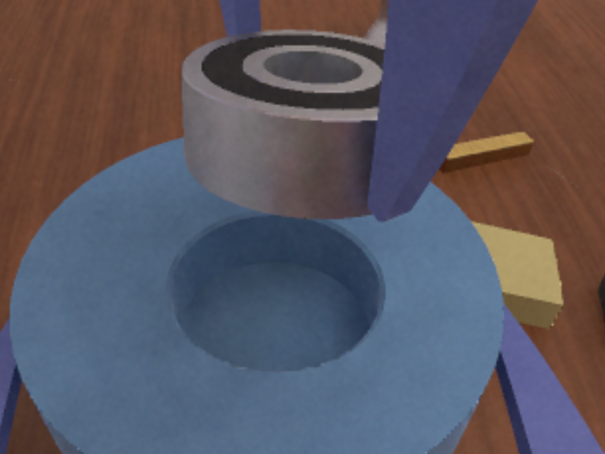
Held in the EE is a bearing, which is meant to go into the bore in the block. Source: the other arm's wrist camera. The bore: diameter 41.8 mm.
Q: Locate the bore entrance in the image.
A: (275, 282)
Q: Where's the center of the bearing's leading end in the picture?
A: (306, 153)
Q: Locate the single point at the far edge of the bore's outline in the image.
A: (279, 212)
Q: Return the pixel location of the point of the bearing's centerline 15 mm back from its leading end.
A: (312, 70)
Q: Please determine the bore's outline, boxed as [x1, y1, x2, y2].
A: [170, 212, 380, 368]
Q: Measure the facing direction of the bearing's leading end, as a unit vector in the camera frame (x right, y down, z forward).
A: [-0.02, 0.70, 0.71]
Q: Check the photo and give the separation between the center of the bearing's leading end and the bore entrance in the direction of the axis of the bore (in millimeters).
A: 30 mm
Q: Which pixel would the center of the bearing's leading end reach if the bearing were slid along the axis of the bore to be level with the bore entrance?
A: (300, 273)
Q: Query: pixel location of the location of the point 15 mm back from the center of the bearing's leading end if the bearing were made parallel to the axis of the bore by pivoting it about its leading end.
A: (310, 76)
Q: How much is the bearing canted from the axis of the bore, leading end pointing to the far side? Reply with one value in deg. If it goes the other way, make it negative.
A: -9
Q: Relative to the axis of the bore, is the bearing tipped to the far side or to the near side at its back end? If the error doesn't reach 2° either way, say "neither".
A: far side
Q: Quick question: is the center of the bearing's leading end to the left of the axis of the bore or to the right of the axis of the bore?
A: right
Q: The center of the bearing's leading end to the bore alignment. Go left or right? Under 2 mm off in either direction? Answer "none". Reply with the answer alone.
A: left
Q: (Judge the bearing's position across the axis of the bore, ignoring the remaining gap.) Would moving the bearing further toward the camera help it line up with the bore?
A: Yes
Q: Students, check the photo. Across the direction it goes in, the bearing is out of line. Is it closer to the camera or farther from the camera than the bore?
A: Farther
